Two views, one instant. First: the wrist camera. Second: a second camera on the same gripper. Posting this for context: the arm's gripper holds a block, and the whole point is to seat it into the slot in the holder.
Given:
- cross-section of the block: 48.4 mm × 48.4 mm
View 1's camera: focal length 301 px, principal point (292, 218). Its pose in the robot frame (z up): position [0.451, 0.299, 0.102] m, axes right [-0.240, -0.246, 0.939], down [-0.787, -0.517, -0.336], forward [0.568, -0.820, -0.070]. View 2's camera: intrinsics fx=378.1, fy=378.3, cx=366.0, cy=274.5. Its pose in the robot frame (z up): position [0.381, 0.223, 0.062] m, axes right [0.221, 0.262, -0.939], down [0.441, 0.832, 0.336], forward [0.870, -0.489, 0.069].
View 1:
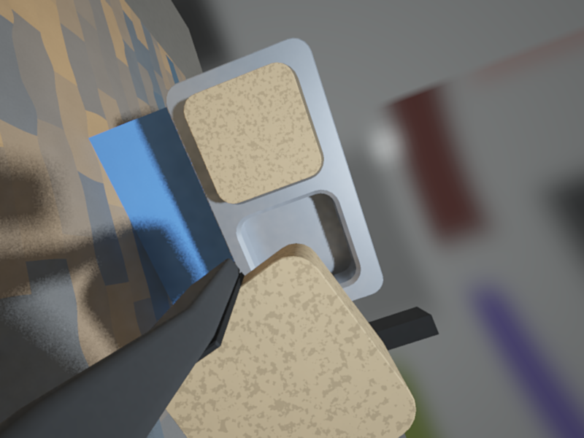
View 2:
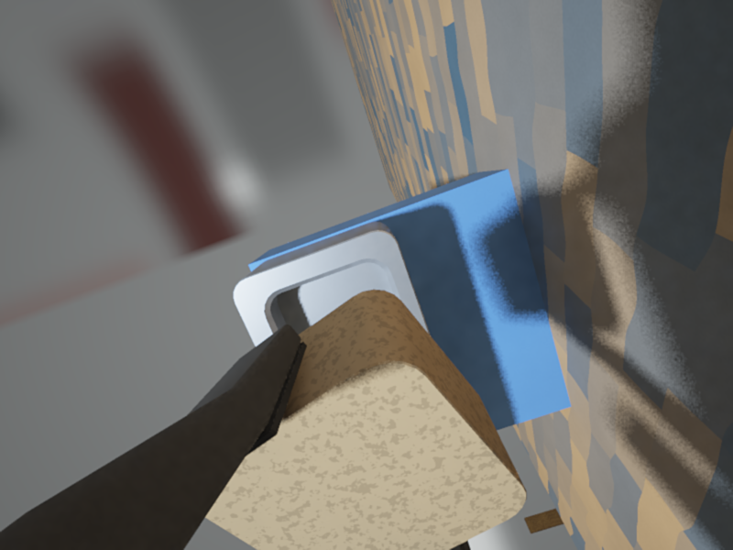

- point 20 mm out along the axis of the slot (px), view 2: (340, 356)
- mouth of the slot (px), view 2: (343, 334)
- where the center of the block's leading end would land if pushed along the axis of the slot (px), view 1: (286, 266)
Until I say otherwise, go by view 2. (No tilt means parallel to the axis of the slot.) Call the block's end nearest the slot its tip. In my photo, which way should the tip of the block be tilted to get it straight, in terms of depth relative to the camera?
Away from the camera
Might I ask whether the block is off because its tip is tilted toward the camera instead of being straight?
Yes
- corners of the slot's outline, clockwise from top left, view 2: (262, 300), (380, 258), (420, 367), (309, 404)
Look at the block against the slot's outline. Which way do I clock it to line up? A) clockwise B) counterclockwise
A
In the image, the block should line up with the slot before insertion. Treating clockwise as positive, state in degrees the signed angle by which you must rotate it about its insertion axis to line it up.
+17°
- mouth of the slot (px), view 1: (299, 251)
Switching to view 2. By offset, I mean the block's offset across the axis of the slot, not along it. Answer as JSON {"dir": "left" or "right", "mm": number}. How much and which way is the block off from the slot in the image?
{"dir": "right", "mm": 6.0}
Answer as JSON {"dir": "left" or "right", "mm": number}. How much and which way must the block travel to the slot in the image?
{"dir": "left", "mm": 6.0}
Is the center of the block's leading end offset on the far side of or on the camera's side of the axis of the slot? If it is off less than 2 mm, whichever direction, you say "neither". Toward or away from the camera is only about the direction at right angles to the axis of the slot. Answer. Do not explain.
camera's side
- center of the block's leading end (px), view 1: (285, 343)
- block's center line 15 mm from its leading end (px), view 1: (281, 369)
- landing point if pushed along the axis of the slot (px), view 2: (359, 316)
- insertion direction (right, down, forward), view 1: [-0.01, -0.23, 0.97]
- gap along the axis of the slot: 61.5 mm
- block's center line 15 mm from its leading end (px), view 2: (362, 457)
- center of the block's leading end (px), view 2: (358, 404)
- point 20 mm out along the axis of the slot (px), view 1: (301, 267)
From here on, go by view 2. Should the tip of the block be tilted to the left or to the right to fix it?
The tip should be tilted to the right.
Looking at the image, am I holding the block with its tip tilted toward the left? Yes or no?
Yes
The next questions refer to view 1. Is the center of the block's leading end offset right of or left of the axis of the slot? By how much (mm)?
6.9 mm left
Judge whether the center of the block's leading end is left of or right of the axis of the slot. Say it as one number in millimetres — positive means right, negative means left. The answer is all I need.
-6.9
